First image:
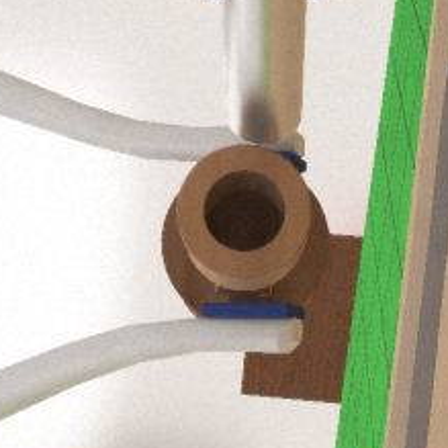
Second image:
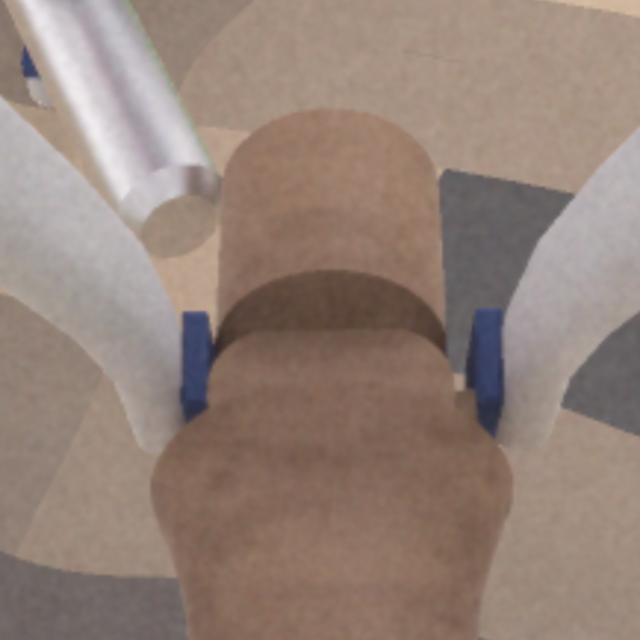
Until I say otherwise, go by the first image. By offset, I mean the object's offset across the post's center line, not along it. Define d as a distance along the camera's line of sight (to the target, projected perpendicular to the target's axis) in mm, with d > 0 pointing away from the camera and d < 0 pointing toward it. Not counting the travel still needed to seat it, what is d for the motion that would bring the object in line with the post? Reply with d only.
14.0
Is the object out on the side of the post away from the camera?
No
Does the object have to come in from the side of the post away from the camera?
No
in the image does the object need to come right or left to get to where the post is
right
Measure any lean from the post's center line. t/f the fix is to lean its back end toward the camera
true
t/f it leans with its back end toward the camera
false
